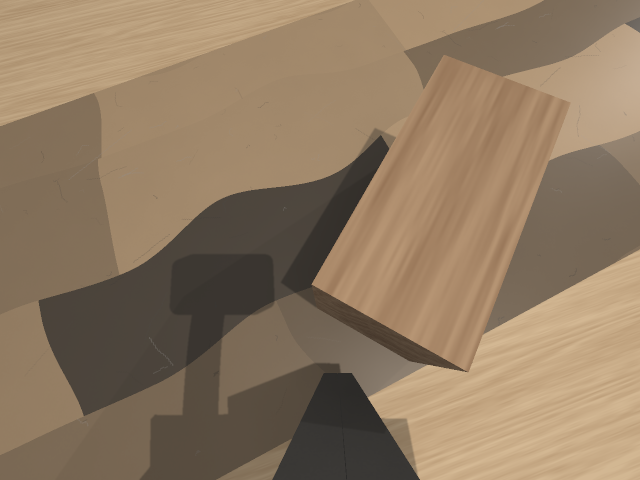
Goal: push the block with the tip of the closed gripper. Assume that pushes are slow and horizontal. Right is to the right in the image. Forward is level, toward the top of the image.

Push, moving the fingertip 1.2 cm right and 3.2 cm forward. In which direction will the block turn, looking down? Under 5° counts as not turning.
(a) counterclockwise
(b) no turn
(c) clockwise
b
